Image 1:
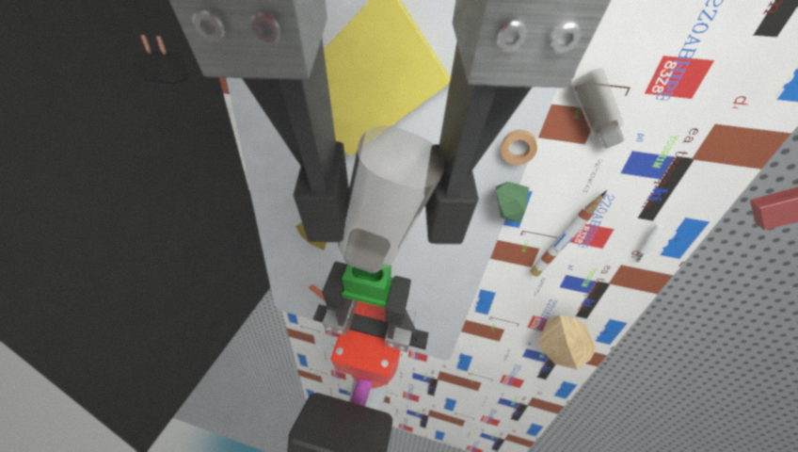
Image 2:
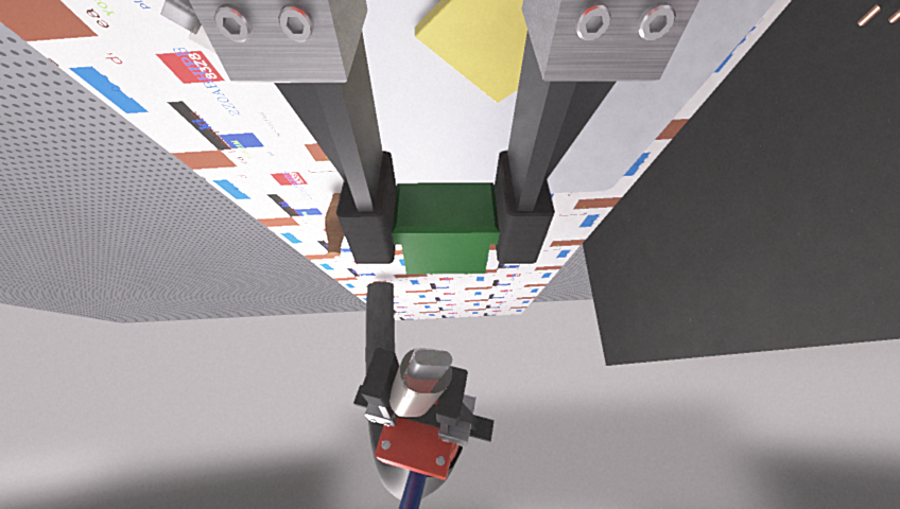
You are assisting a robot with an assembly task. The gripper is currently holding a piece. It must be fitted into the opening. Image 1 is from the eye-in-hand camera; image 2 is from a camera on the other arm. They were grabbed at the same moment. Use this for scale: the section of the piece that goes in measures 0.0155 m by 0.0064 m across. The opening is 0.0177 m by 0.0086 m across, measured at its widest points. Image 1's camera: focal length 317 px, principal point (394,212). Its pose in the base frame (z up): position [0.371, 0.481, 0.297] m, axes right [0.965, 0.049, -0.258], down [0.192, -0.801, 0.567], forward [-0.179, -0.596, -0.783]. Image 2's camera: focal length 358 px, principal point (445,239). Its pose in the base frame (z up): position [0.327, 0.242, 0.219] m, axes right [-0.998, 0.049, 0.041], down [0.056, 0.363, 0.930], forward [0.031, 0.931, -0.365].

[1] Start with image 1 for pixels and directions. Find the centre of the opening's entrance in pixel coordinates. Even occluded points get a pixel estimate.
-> (367,271)
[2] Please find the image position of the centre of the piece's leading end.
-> (361,262)
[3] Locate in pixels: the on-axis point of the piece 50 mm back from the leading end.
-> (390,186)
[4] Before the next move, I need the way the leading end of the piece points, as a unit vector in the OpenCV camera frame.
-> [-0.24, 0.55, 0.80]
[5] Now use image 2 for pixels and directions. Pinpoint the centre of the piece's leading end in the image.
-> (433,357)
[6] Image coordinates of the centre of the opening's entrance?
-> (445,254)
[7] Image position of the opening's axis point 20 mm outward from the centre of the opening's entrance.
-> (445,285)
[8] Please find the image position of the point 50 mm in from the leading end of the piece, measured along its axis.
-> (414,390)
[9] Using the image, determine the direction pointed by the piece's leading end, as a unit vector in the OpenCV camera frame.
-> [0.22, -0.59, -0.78]
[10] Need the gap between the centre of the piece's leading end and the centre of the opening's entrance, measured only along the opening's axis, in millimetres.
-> 44.4 mm
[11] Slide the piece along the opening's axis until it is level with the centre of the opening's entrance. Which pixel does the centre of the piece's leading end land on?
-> (428,306)
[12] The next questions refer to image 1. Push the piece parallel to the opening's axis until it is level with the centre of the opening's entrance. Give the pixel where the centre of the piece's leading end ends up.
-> (366,304)
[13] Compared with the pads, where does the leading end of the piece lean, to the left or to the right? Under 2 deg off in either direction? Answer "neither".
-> Left
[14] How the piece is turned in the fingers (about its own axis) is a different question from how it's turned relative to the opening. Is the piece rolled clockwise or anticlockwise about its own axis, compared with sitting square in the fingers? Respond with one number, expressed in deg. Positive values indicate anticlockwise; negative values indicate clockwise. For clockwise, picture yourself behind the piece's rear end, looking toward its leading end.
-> -15
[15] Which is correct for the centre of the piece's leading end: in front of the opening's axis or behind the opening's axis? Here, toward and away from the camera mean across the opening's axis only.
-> In front
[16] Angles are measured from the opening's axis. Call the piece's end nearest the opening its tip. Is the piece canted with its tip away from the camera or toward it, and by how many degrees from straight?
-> Tip away from the camera, 5°
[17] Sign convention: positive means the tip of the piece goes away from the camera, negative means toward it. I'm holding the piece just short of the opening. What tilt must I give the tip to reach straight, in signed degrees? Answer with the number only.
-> -5
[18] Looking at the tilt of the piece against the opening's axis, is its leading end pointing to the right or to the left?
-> Left
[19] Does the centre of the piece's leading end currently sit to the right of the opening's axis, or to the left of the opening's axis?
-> Left
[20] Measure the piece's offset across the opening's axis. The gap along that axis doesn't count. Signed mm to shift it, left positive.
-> -2.1 mm
